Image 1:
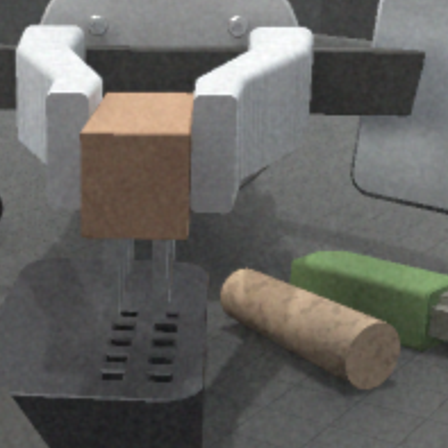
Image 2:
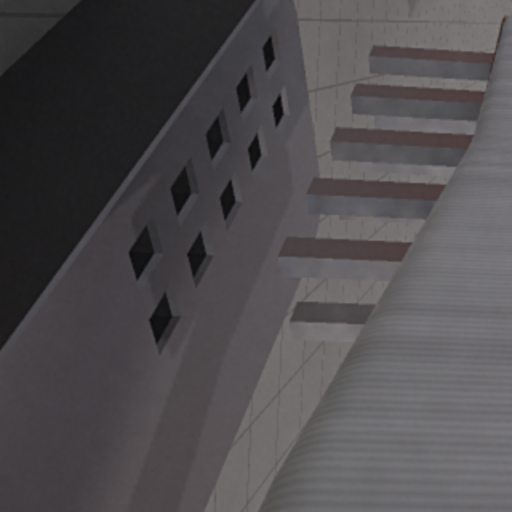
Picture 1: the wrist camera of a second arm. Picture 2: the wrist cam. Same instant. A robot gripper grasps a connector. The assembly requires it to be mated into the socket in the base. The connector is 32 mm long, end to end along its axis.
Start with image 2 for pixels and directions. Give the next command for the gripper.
It's lined up and straight, so slide it straight in.
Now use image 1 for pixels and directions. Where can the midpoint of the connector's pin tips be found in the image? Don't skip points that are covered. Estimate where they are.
[142, 285]
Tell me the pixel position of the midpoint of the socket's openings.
[141, 342]
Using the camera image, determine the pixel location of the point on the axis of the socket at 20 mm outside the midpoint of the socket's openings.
[143, 238]
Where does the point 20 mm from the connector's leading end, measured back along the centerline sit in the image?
[142, 177]
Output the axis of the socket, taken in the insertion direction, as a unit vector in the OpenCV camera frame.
[0.00, 0.95, 0.32]
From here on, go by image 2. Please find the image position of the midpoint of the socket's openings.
[225, 170]
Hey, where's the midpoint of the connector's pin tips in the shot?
[338, 174]
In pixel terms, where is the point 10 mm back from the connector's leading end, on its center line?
[435, 179]
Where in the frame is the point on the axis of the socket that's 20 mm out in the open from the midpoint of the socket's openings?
[423, 180]
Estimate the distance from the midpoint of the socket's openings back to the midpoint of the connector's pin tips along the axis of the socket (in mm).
11.2
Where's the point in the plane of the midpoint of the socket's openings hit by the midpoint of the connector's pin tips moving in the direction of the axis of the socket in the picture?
[226, 168]
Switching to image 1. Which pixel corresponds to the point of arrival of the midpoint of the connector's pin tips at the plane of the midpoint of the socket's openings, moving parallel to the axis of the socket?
[141, 342]
